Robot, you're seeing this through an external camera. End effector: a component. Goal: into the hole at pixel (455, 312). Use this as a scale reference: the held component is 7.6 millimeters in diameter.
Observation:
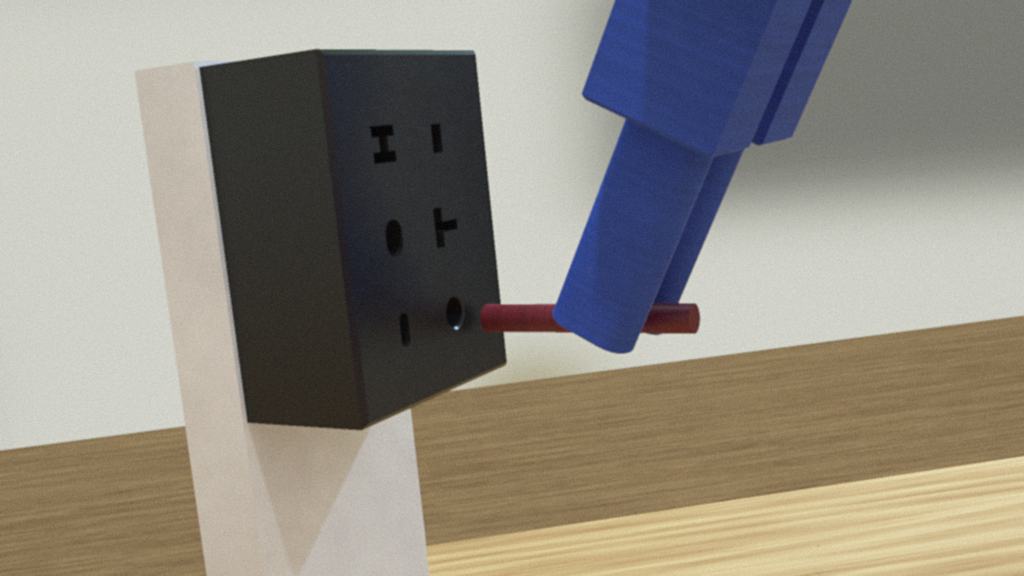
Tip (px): (487, 318)
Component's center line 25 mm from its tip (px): (569, 318)
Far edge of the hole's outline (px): (463, 312)
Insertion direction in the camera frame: [-0.86, 0.01, 0.51]
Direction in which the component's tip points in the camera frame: [-0.86, 0.01, 0.51]
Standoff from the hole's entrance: 3.4 mm
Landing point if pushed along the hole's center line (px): (477, 318)
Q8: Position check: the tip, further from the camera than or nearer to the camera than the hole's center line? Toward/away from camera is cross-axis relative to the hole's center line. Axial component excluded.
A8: Further
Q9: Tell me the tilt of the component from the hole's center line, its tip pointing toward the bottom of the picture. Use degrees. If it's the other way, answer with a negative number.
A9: 0.0
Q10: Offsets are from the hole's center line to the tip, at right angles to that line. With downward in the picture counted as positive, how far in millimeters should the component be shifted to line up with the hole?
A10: -1.5 mm
